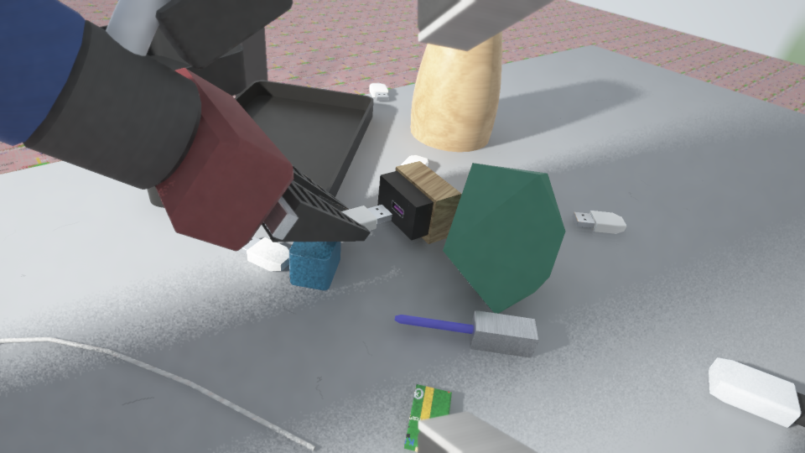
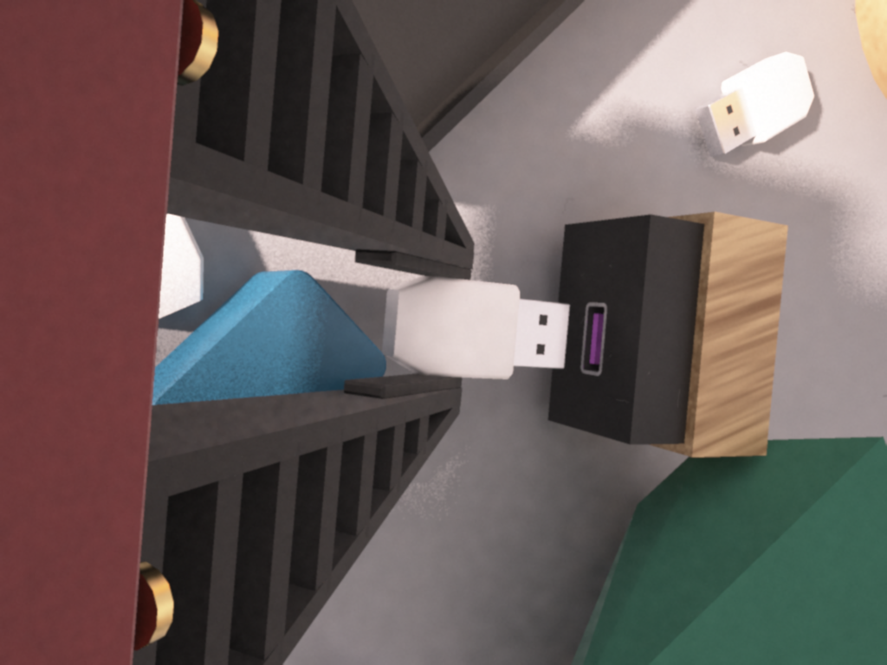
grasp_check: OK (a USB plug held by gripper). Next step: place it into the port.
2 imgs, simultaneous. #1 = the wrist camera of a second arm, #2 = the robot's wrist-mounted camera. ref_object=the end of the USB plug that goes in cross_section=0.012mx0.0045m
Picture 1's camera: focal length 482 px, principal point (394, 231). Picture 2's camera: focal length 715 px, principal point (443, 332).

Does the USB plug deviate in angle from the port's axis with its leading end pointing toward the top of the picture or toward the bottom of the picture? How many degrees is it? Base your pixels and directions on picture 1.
0°

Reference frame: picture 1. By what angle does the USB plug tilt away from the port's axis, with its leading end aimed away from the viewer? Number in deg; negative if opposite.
0

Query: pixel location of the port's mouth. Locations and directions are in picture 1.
(397, 209)

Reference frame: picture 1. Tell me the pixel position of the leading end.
(386, 212)

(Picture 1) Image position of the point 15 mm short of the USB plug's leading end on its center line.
(365, 218)

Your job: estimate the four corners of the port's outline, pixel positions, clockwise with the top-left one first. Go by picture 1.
(392, 200), (403, 211), (402, 217), (391, 207)

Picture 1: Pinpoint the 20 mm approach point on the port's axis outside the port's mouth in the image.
(370, 217)

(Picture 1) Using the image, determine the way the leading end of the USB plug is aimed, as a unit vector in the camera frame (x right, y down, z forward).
[0.84, -0.26, 0.48]

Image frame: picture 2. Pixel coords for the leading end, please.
(560, 335)

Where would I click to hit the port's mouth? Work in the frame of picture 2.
(593, 338)

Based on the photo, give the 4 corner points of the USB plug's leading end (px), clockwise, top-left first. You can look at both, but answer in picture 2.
(556, 303), (570, 303), (564, 369), (550, 366)

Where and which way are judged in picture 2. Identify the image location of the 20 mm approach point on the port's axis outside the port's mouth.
(504, 332)

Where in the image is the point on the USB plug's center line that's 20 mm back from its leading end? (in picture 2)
(466, 328)

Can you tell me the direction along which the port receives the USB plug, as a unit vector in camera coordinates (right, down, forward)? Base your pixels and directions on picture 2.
[0.89, 0.06, 0.45]

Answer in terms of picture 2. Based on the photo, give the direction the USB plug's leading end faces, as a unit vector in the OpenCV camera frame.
[0.89, 0.07, 0.45]

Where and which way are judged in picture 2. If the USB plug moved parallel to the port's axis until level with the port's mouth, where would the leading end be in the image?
(593, 338)

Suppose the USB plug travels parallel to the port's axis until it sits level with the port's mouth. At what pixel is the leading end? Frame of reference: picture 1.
(397, 209)
